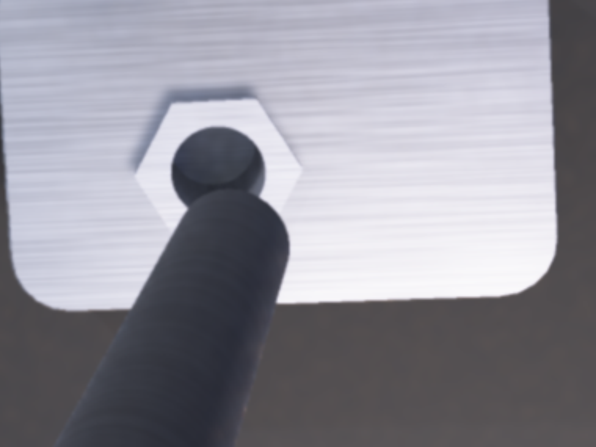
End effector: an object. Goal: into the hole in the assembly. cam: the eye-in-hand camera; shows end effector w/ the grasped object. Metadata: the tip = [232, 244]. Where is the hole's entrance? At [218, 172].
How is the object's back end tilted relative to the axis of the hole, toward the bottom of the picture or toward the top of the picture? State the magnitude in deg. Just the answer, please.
2.7° down
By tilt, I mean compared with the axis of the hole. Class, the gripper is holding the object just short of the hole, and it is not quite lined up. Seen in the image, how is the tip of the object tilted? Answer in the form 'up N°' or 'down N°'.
up 2.7°
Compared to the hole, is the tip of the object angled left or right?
Right.
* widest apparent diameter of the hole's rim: 96 px
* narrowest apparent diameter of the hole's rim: 93 px
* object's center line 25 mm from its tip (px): [206, 306]
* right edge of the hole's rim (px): [266, 173]
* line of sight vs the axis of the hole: 12.0°
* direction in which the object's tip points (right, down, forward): [0.26, -0.13, 0.96]
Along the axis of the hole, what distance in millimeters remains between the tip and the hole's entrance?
Hard to tell from nearly end-on: roughly 32 to 58 mm. A side view would help.
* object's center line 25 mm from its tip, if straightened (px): [243, 298]
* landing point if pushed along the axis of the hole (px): [218, 172]
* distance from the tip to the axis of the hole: 0.1 mm
